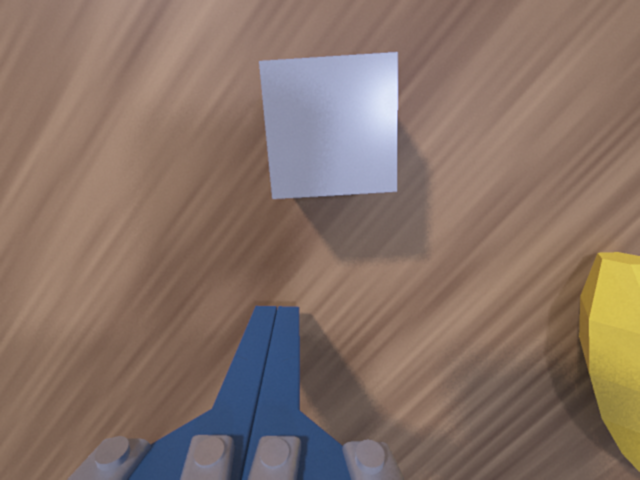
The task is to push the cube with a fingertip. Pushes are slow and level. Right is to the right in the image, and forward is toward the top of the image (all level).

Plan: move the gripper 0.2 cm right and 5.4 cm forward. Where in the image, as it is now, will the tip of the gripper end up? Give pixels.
[279, 131]

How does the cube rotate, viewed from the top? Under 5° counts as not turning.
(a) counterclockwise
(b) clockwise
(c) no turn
b
